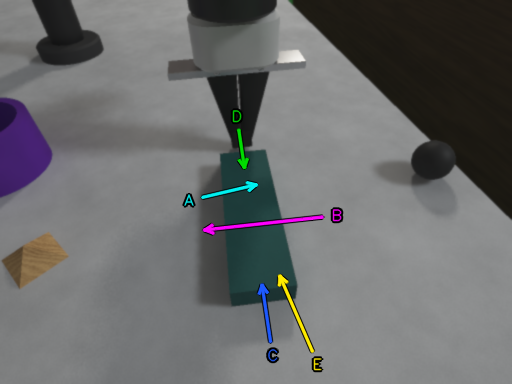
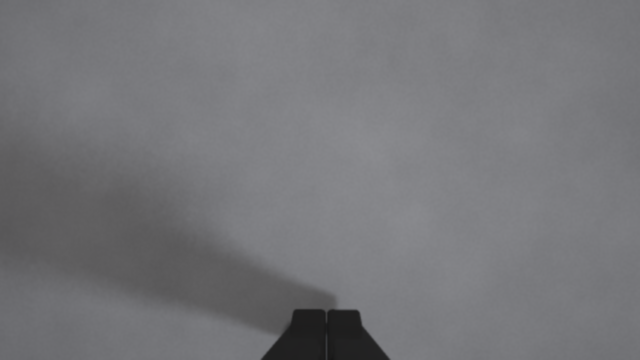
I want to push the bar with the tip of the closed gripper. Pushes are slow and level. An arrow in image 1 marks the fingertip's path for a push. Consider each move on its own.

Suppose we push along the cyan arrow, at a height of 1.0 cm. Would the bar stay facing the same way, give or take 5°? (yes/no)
no

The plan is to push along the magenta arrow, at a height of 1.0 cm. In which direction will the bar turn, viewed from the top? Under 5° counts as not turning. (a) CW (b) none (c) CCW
a
